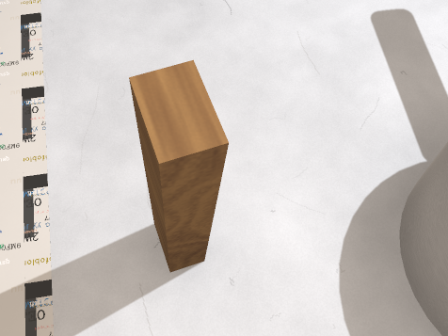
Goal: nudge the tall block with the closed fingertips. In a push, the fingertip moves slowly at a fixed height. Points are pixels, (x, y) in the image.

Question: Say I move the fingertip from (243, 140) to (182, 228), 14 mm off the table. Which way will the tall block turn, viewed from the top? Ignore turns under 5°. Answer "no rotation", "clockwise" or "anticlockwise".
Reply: anticlockwise
